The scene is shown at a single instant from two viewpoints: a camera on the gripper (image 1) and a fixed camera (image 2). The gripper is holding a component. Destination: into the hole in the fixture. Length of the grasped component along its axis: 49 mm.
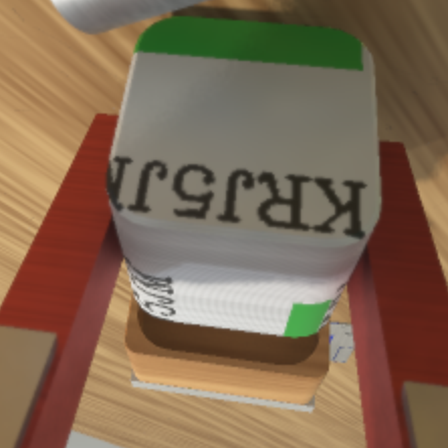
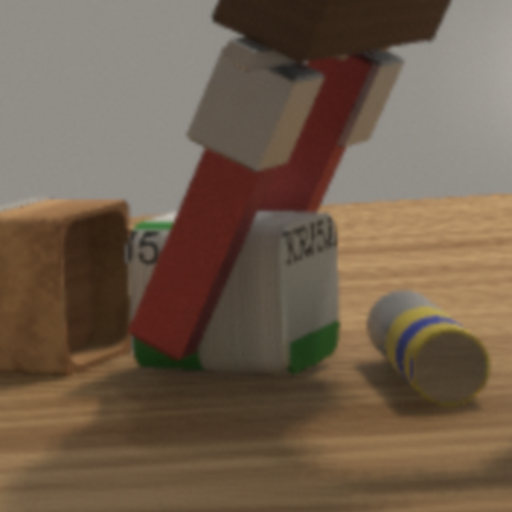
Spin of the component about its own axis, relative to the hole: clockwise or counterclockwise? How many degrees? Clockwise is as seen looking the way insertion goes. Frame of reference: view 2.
0°
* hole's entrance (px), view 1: (232, 266)
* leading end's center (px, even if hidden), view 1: (236, 232)
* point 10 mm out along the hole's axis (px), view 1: (233, 250)
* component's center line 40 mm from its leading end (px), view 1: (244, 140)
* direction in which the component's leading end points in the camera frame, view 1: [0.04, 0.60, 0.80]
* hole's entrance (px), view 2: (98, 286)
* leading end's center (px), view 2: (159, 288)
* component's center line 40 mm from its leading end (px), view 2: (284, 291)
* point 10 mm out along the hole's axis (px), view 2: (127, 287)
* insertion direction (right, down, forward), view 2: [-0.84, -0.03, 0.54]
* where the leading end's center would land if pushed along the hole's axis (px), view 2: (98, 286)
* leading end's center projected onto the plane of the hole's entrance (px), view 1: (233, 266)
